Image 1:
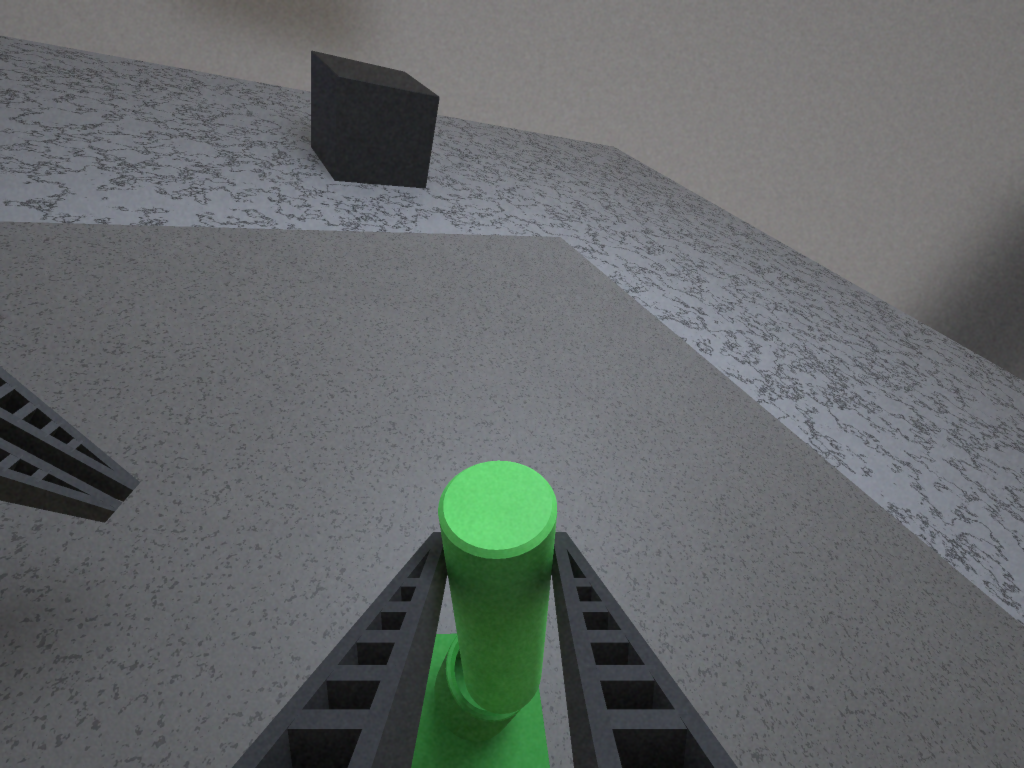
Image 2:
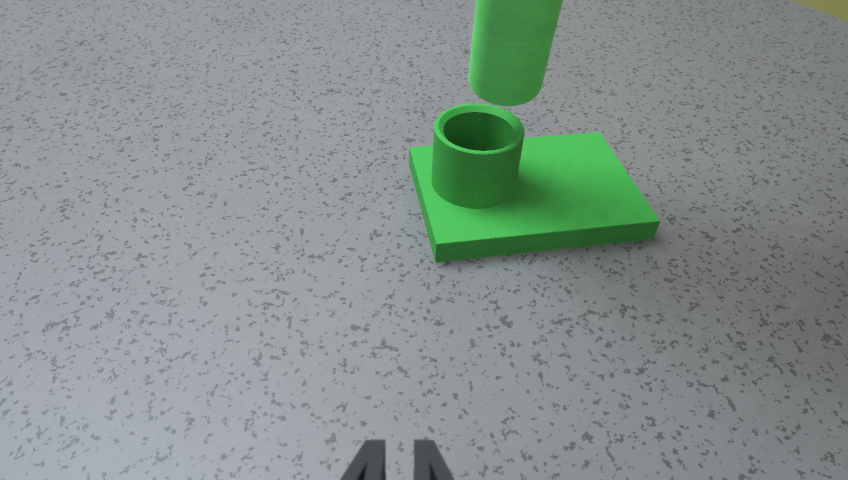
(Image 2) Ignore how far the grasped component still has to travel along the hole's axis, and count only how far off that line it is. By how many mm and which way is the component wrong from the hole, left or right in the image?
7.6 mm right
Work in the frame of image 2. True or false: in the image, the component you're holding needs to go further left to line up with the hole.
True
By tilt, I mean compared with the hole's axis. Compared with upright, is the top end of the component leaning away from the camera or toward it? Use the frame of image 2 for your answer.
toward
